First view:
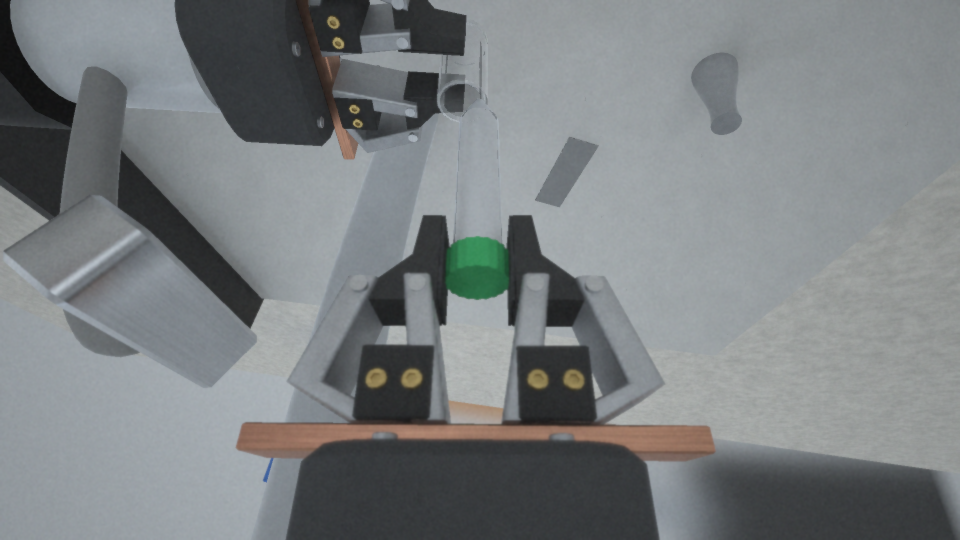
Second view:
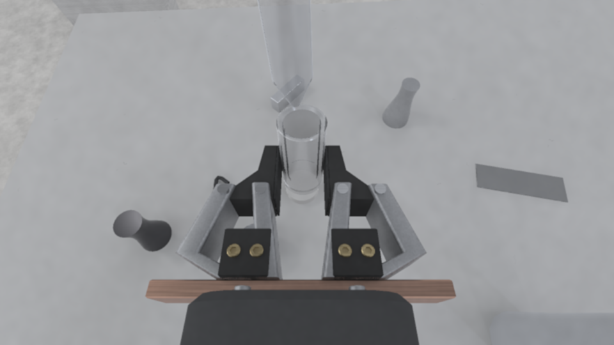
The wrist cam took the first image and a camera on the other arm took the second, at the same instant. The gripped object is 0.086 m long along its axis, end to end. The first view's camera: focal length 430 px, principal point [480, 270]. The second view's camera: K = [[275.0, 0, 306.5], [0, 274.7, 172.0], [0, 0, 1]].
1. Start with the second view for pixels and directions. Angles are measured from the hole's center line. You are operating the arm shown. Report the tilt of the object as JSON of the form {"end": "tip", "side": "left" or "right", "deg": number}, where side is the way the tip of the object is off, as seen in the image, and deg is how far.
{"end": "tip", "side": "right", "deg": 3}
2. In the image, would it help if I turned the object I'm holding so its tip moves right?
No
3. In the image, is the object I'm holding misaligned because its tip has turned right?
Yes
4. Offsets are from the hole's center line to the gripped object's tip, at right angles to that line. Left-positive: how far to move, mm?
-2 mm
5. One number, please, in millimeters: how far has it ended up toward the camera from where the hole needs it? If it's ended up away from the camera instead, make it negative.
-7 mm
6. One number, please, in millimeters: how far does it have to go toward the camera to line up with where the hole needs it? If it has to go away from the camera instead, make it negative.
+7 mm
